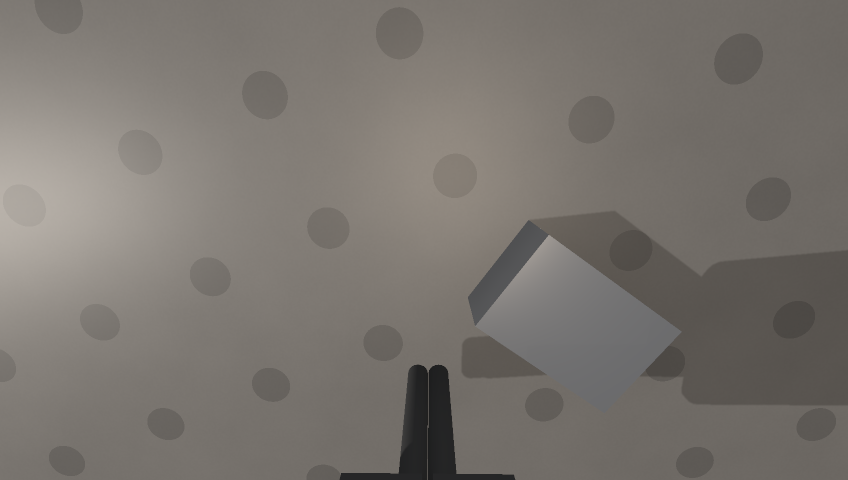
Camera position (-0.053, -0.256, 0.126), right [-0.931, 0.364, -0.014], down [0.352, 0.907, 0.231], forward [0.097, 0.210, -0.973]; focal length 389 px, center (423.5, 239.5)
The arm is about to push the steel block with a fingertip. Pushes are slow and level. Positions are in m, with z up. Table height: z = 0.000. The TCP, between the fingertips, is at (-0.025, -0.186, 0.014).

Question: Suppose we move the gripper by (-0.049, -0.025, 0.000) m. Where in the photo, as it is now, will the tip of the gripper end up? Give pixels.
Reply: (550, 263)

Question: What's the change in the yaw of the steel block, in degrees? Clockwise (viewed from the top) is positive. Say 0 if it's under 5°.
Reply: 55

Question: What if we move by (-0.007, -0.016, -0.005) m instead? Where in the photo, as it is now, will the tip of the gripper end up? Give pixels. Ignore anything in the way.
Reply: (430, 327)
